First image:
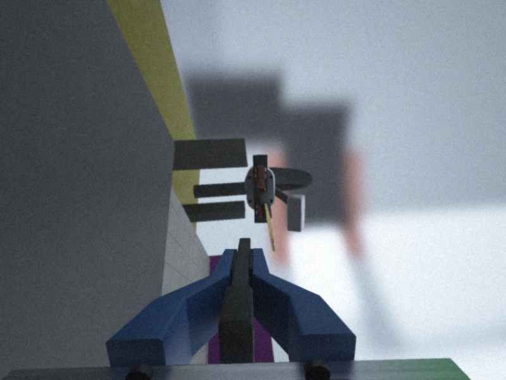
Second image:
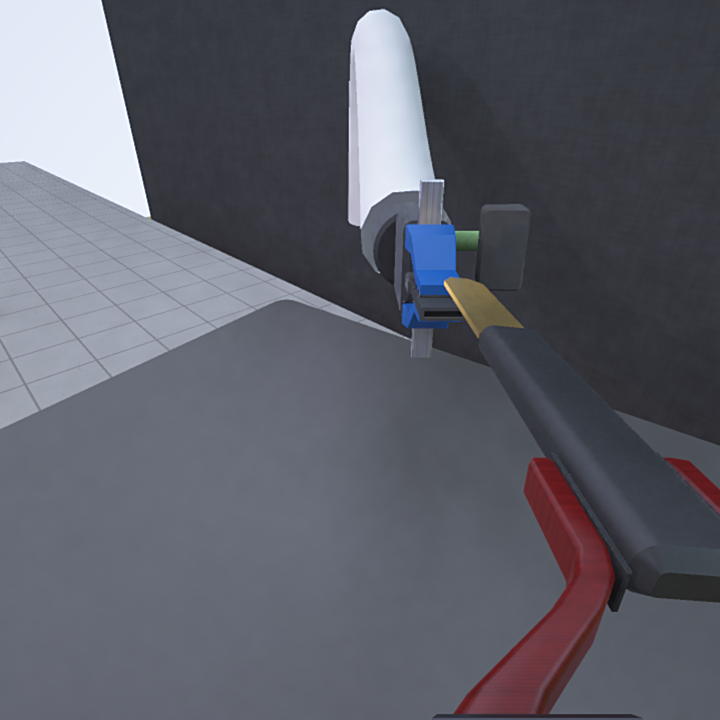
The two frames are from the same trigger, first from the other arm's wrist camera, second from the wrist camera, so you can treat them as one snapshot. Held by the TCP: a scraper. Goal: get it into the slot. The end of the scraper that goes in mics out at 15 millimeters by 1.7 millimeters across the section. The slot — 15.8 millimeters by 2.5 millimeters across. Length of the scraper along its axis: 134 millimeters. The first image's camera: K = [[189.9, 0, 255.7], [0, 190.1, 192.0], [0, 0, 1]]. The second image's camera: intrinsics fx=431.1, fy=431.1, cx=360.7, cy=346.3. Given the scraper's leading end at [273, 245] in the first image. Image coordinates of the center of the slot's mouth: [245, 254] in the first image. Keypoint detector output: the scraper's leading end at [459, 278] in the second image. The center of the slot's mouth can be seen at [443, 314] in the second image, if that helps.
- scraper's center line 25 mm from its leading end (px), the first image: [270, 227]
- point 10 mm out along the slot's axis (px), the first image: [246, 245]
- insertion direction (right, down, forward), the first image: [0.01, 0.19, -0.98]
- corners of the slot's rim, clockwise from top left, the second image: [424, 311], [463, 311], [462, 317], [424, 317]
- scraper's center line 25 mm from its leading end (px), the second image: [474, 297]
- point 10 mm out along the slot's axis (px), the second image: [448, 323]
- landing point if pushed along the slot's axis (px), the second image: [459, 278]
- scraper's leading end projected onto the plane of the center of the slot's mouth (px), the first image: [273, 245]
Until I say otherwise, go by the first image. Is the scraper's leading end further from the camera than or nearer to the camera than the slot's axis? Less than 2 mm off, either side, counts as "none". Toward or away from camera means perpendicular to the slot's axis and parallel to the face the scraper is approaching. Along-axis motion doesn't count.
nearer
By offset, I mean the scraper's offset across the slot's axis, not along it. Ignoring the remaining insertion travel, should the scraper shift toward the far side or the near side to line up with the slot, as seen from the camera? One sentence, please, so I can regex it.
It should shift toward the far side.
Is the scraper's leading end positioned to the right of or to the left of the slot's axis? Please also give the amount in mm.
15 mm right
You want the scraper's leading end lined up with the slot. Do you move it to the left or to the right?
left
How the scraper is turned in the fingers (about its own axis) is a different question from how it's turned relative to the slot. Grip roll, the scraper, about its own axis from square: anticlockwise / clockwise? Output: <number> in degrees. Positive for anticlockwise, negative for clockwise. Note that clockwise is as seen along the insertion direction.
-6
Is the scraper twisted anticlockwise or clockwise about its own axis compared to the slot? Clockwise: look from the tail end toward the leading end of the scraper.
clockwise
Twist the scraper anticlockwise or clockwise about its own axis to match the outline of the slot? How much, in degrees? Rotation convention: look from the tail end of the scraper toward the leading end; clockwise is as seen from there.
6° anticlockwise
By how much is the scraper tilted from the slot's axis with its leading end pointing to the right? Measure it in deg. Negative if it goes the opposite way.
0
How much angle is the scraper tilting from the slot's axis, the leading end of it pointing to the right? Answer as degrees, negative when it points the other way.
0
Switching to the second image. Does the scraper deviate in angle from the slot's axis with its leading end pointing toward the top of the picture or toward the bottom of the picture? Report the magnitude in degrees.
0°
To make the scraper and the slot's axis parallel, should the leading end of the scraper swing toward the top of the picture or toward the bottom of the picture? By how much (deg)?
0°
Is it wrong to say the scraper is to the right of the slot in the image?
No
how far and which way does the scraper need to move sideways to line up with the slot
5 mm left
